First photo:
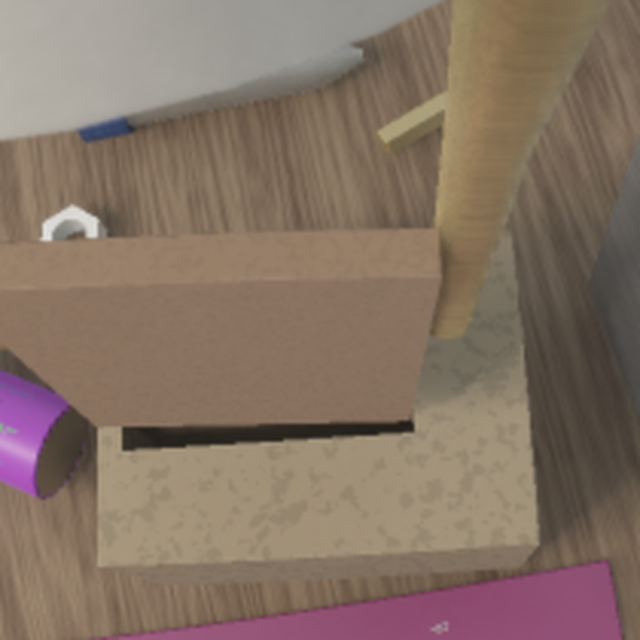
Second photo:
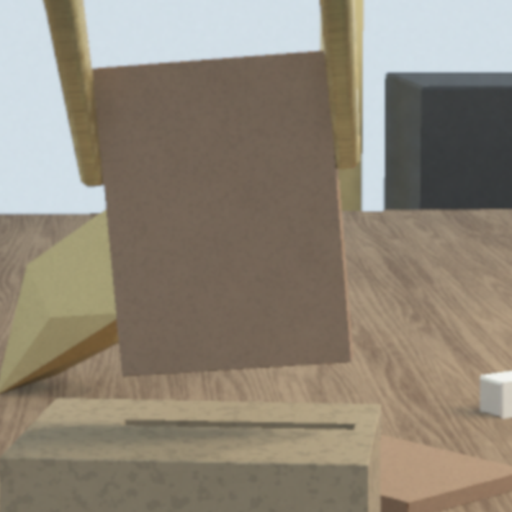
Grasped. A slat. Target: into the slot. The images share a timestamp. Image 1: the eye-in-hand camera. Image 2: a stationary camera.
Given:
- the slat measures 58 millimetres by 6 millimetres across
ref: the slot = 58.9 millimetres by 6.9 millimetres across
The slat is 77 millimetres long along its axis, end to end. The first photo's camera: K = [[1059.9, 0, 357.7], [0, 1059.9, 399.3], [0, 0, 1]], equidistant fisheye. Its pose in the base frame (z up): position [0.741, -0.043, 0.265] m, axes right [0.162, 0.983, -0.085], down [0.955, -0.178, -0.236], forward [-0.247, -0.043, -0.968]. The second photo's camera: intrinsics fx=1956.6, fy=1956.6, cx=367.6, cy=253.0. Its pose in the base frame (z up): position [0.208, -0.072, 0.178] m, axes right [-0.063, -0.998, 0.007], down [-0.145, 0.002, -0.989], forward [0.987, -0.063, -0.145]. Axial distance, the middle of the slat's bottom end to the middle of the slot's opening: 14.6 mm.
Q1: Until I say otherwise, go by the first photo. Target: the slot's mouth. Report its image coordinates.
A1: (264, 425)
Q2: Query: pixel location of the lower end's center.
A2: (251, 408)
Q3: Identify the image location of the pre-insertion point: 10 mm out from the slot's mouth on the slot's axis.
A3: (254, 414)
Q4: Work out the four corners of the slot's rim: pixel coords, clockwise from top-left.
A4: (121, 417), (412, 398), (414, 432), (121, 451)
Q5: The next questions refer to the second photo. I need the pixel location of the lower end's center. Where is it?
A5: (237, 367)
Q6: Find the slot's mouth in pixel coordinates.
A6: (238, 424)
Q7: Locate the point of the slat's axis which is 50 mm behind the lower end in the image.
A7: (220, 169)
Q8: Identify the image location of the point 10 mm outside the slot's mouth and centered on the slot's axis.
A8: (238, 385)
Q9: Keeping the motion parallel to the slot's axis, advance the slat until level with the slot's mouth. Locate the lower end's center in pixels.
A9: (238, 424)
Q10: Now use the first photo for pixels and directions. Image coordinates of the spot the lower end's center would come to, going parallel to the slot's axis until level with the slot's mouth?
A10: (264, 425)
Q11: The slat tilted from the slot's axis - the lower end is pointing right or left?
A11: Left
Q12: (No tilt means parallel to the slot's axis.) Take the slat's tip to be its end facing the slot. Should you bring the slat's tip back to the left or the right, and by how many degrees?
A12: The right, 5°
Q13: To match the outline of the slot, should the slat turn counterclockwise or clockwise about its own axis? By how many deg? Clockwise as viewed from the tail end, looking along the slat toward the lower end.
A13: Counterclockwise, 1°
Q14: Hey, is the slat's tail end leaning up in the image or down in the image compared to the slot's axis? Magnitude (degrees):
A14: 0°
